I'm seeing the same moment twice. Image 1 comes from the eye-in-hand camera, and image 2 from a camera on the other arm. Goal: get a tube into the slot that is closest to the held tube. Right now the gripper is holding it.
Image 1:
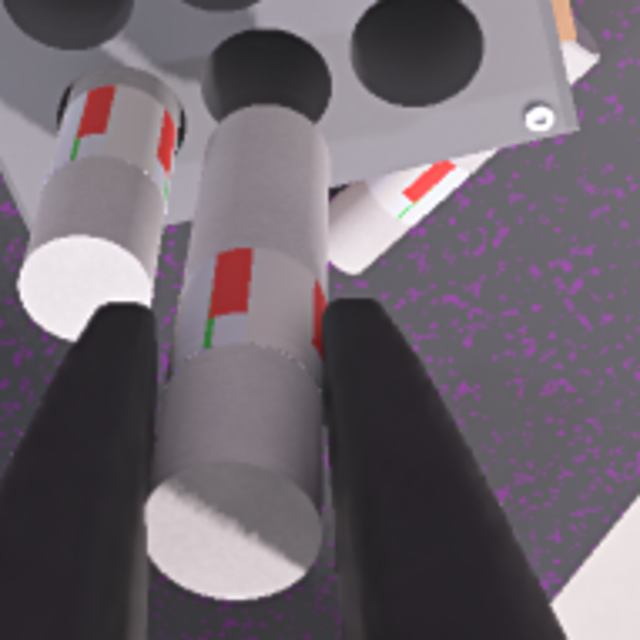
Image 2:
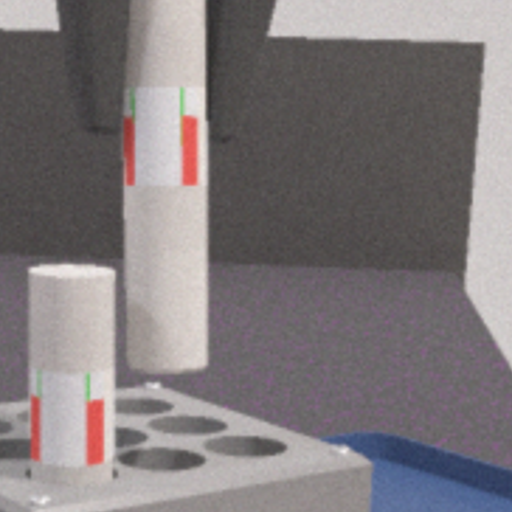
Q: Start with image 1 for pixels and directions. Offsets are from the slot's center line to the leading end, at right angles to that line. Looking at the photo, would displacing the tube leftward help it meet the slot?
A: Yes
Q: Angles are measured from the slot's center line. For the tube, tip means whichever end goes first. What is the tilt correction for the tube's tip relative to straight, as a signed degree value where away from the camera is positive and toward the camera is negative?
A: -4°
